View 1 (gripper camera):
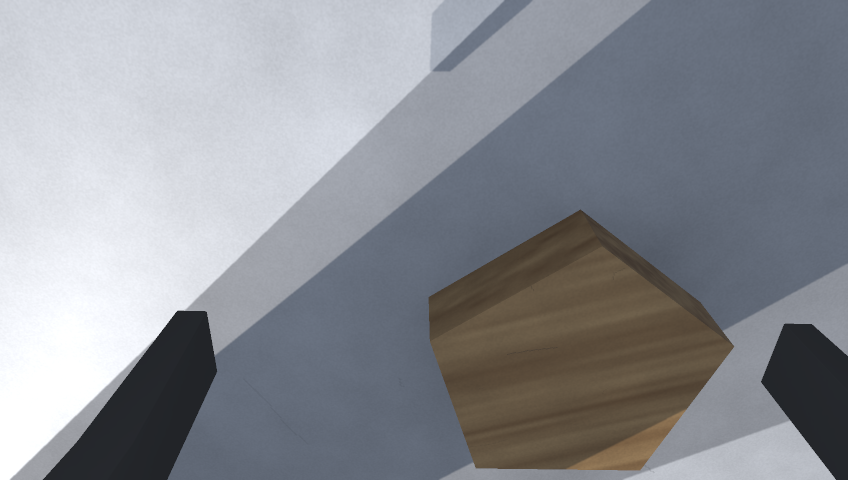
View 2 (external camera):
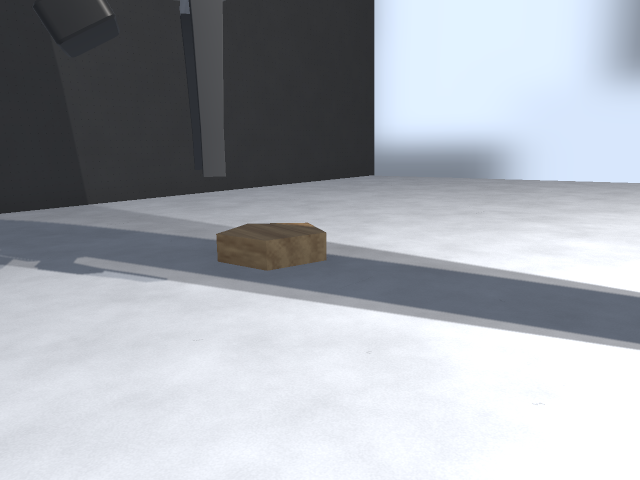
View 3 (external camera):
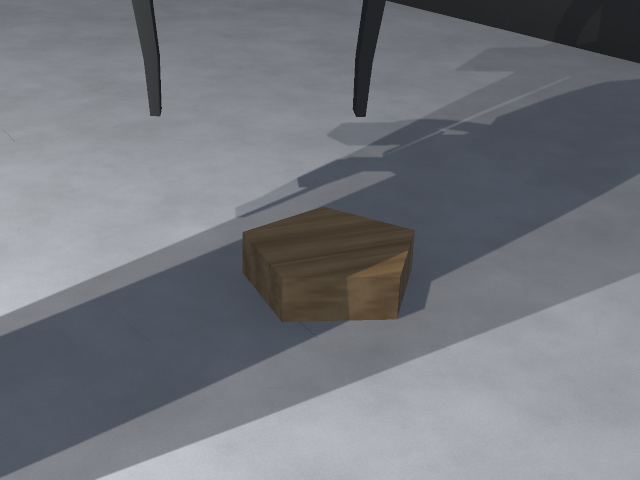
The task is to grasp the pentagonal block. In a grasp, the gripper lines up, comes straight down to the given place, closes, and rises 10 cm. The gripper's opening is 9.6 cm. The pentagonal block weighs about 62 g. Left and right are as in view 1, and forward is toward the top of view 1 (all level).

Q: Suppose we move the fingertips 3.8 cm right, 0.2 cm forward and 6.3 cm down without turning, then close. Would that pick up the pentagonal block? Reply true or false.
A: false
